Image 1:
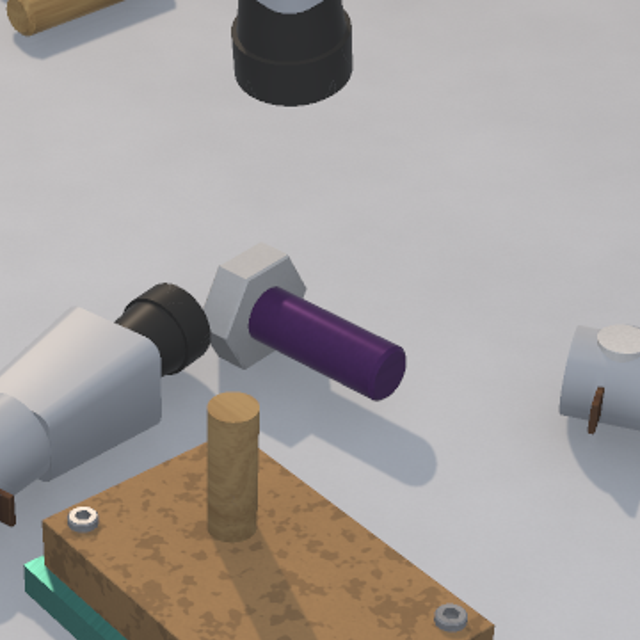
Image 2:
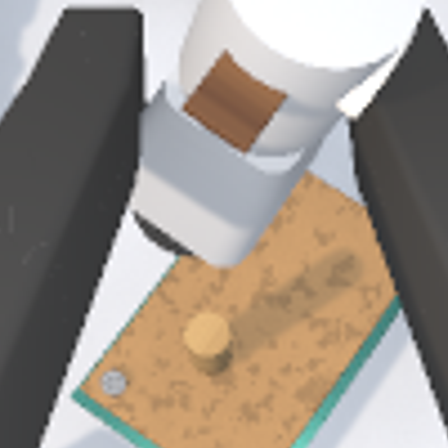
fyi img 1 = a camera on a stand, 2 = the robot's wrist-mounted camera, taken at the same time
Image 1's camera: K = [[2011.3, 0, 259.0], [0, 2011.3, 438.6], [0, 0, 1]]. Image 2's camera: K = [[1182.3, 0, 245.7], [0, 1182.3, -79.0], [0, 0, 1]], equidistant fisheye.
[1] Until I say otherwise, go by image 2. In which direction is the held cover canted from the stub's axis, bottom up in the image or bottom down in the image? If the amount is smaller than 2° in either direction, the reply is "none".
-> none
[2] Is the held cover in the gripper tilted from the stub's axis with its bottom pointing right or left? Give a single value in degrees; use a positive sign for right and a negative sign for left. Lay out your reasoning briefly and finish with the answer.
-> Bottom at x=190, y=198
50 mm back along its center line: x=259, y=82
If it were straight, that would be at x=171, y=69
The difference has a component of 88.4 px right
At about 8.83 px/mm, that's 88.4 / 8.83 = 10.0 mm
Its upper end leans asin(10.0 / 50) = 12° that way, so its bottom points left
Answer: -12
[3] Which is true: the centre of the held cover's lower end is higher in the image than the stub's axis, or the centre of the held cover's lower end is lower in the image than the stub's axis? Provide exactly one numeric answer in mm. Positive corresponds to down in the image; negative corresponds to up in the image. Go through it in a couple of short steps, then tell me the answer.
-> Bottom at x=190, y=198, stub at x=207, y=334
Gap along the axis ≈ 66.7 mm
Pushed straight on, it lands at x=204, y=292
Its miss has a component of 41.9 px up in the image
Scale that way ≈ 4.74 px/mm
Offset = 41.9 / 4.74 = 8.8 mm
Answer: -8.8
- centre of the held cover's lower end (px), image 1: x=293, y=70
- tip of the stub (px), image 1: x=233, y=407
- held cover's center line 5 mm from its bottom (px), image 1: x=292, y=44
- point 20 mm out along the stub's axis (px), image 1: x=234, y=312
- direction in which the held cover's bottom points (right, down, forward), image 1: [0.06, 0.67, 0.74]
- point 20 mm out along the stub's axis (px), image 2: x=204, y=315
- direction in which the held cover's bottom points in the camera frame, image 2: [-0.20, 0.48, 0.86]
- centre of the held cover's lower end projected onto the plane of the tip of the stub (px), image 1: x=282, y=413
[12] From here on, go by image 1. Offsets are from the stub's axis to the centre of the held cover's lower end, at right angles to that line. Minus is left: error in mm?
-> 8.7 mm
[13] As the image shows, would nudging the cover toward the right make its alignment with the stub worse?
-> Yes
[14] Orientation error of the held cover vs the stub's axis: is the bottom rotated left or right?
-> right
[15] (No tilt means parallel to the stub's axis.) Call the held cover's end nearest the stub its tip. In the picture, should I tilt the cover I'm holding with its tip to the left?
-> Yes
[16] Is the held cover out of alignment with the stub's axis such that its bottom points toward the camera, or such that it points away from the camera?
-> away
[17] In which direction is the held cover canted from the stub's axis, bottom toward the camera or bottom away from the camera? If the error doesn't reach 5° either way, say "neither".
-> away
